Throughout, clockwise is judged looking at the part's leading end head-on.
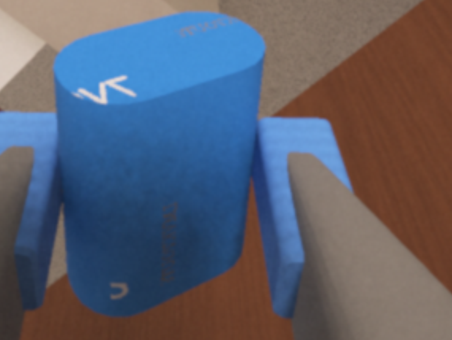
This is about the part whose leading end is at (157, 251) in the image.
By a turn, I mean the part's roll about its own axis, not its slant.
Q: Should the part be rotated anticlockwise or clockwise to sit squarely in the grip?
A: anticlockwise
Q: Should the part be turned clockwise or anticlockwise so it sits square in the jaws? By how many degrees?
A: 30 deg anticlockwise
